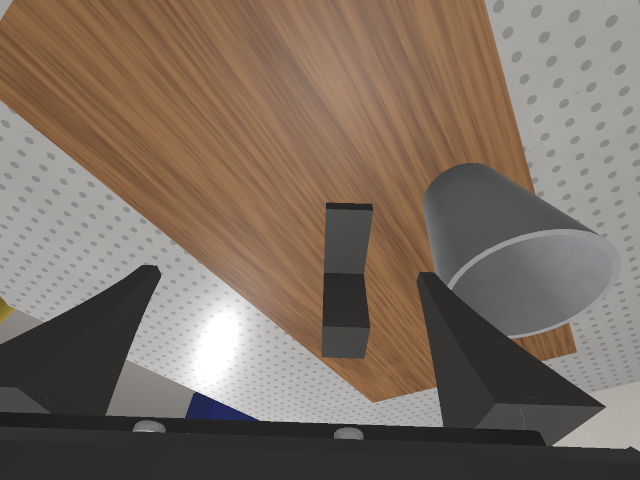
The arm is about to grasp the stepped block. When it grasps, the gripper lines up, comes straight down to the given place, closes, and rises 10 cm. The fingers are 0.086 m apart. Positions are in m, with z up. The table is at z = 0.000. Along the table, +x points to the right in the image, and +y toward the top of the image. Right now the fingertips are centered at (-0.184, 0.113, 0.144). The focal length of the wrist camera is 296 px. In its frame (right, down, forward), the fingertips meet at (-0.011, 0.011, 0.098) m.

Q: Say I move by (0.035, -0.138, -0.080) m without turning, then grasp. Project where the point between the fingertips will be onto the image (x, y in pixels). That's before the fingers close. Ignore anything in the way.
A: (351, 324)

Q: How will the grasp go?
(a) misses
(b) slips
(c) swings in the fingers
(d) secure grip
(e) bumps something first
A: d
